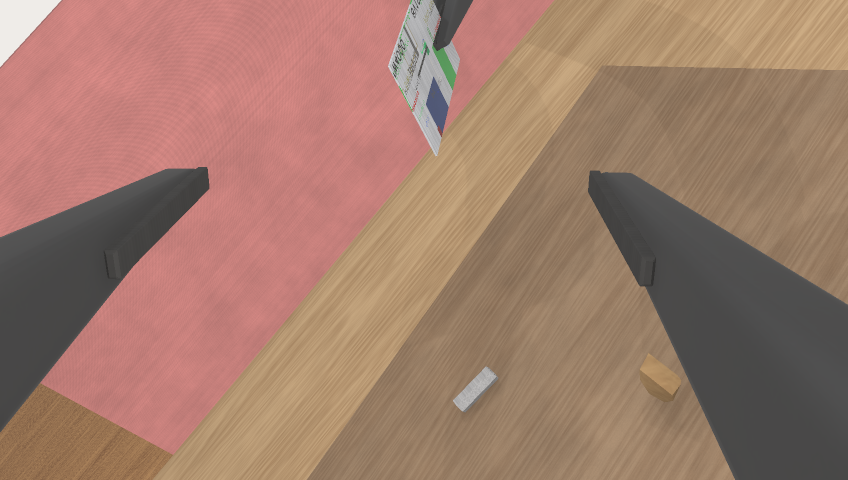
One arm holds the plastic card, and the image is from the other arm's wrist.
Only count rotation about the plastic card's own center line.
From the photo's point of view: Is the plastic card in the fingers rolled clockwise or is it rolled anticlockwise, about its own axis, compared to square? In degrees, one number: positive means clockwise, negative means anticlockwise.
9

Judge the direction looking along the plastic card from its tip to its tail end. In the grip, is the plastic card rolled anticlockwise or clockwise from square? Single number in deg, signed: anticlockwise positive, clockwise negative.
-9
